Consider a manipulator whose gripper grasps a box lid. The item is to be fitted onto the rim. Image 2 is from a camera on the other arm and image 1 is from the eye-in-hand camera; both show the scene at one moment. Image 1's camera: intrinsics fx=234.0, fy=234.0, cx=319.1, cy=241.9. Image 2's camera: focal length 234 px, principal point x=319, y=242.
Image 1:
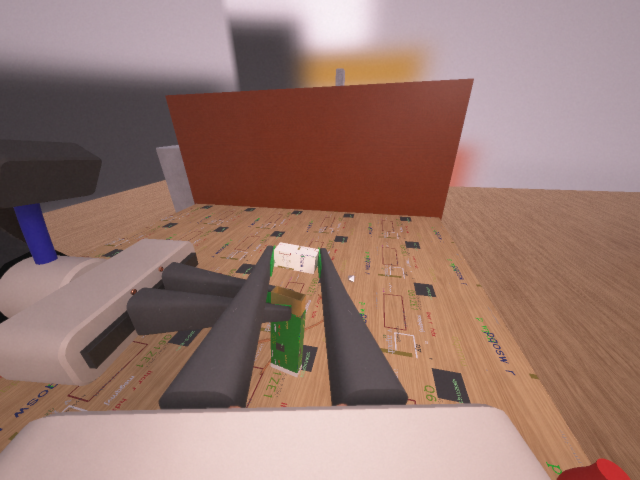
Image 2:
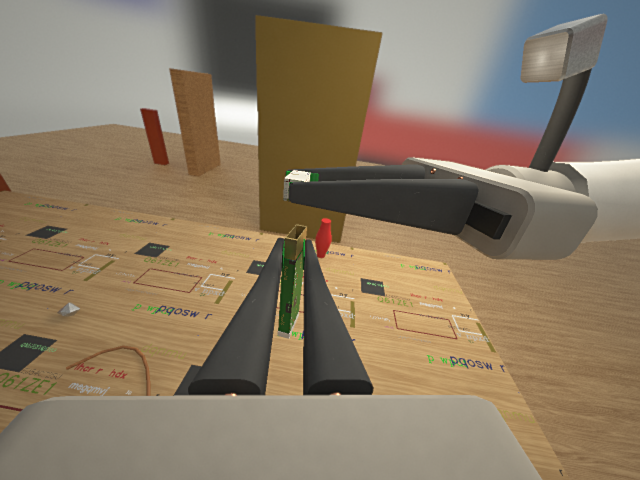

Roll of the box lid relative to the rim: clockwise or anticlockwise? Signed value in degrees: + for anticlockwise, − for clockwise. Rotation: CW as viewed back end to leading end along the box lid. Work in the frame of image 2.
7

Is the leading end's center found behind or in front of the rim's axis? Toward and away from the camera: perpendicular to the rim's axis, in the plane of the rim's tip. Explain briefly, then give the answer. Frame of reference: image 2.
Image 2: leading end at x=296, y=195, rim at x=296, y=231
Image 1: leading end at x=296, y=266, rim at x=288, y=293
Let g be the gap along the axis, d the offset away from image 2's camera, and s the offset to the right in image 2
s ≈ -2.2 mm
In image 2 it looks 27.4 mm out along the axis: 0.91 g + 0.42 d = 27.4
In image 1 it looks 5.6 mm across the axis (right is positive): 0.99 d - 0.16 s = 5.6
Solving: g = 27.7 mm, d = 5.3 mm
Answer: Behind

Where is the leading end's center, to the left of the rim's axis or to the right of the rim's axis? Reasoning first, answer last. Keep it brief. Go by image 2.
Leading end at x=296, y=195, rim at x=296, y=231
Gap along the axis ≈ 27.7 mm
Pushed straight on, it lands at x=294, y=228
Its miss has a component of 2.8 px to the left
Scale that way ≈ 1.24 px/mm
Offset = 2.8 / 1.24 = 2.3 mm
Answer: Left

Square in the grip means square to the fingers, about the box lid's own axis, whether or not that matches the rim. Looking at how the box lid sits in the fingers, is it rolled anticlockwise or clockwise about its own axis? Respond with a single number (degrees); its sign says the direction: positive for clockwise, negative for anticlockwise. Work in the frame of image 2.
16
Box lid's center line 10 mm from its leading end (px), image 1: x=296, y=255
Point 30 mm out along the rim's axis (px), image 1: x=289, y=264
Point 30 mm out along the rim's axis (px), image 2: x=299, y=195
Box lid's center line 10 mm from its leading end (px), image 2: x=297, y=182
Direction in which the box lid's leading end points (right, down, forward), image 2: [-0.12, 0.89, 0.45]
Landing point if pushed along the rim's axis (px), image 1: x=295, y=292

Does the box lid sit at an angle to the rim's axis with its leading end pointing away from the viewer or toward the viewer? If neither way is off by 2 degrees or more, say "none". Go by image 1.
none
